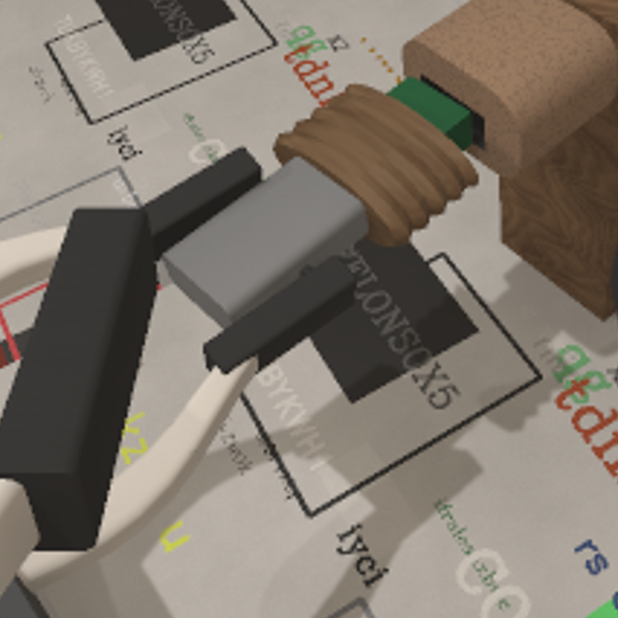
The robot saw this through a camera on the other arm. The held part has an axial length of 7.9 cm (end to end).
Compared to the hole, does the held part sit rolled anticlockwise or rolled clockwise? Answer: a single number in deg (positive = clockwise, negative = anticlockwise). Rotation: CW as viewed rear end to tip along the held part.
-1.9
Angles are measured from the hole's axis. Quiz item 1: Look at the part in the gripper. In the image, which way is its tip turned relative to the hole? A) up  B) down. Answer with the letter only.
A
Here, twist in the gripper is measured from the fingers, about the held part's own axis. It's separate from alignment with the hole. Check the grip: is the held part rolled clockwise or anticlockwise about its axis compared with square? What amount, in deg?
anticlockwise, 15.5 deg
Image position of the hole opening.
(452, 112)
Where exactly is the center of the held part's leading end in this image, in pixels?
(442, 108)
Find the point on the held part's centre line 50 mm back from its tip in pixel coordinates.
(297, 220)
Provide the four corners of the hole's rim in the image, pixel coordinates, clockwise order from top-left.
(422, 76), (482, 118), (483, 149), (425, 106)
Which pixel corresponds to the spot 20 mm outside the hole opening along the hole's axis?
(395, 153)
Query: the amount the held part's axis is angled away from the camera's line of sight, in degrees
61.6 deg
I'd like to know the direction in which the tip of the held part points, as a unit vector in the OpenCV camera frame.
[0.69, -0.54, 0.49]
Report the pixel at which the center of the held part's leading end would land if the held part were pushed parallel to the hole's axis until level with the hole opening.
(444, 106)
